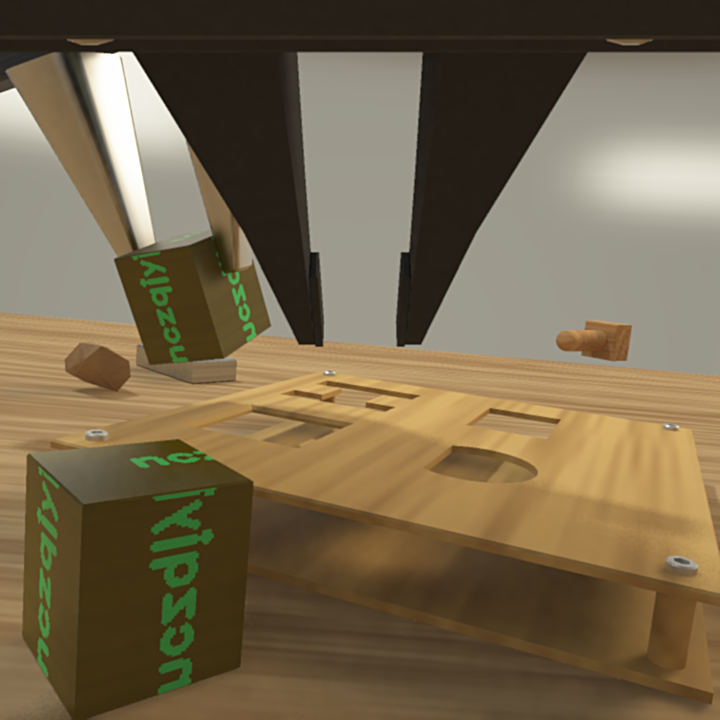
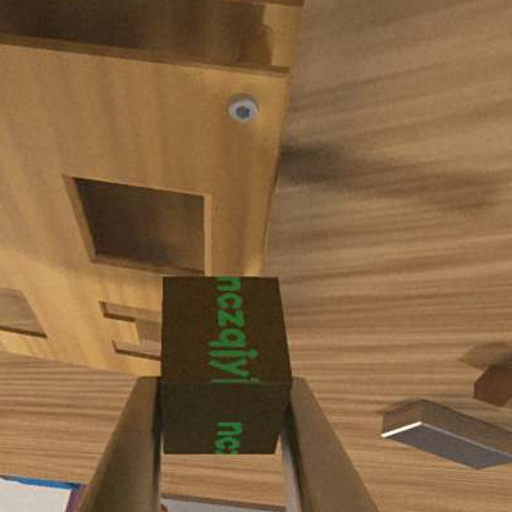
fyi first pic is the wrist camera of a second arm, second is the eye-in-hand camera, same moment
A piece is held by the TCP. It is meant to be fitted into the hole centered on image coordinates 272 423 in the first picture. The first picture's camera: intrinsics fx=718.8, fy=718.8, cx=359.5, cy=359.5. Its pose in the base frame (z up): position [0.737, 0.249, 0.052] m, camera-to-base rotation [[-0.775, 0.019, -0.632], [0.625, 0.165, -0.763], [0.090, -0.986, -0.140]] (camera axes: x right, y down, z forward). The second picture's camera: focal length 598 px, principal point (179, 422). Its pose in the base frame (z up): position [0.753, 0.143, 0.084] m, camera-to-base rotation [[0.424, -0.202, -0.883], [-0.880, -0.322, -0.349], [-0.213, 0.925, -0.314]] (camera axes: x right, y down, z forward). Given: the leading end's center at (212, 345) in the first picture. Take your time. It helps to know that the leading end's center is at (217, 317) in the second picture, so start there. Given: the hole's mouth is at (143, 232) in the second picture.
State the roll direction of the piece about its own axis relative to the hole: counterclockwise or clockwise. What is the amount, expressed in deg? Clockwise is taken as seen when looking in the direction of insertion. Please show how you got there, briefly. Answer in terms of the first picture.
Across its leading end, its midline runs from (177, 349) to (249, 342)
Matched to the hole, that would run from (176, 349) to (249, 341)
So it's rolled about 1° clockwise
=> Clockwise, 1 degree
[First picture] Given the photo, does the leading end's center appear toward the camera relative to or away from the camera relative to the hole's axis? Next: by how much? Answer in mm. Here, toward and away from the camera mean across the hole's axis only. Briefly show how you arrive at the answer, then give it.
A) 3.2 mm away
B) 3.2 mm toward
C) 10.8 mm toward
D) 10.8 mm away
The first picture: leading end at (212, 345), hole at (272, 423)
The second picture: leading end at (217, 317), hole at (143, 232)
Let g be the gap along the axis, d the offset away from the first picture's camera, and s the offset to the right in the first picture
s ≈ -14.1 mm
In the first picture it looks 16.6 mm out along the axis: 0.97 g + 0.24 d + 0.01 s = 16.6
In the second picture it looks 17.6 mm across the axis (right is positive): 0.73 d - 0.69 s = 17.6
Solving: g = 14.6 mm, d = 10.8 mm
=> D
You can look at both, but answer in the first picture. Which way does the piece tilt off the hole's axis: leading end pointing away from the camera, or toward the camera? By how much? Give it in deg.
Away, 8 degrees
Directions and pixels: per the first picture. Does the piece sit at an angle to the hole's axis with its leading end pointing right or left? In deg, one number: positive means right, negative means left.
+19
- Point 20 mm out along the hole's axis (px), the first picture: (278, 332)
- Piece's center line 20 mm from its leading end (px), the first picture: (185, 259)
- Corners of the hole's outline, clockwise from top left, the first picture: (191, 424), (252, 406), (345, 423), (295, 445)
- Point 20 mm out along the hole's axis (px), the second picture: (118, 321)
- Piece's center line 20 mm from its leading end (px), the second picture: (221, 401)
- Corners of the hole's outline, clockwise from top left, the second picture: (70, 179), (203, 199), (204, 277), (94, 259)
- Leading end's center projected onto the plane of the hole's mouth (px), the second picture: (231, 252)
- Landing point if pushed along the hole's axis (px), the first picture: (208, 409)
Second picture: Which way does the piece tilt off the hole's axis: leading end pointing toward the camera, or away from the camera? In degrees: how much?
Away, 19 degrees
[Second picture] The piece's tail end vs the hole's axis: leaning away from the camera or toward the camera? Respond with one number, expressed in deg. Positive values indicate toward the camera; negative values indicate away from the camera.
+19
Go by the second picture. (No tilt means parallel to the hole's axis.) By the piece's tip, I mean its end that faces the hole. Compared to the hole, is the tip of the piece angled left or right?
Left.
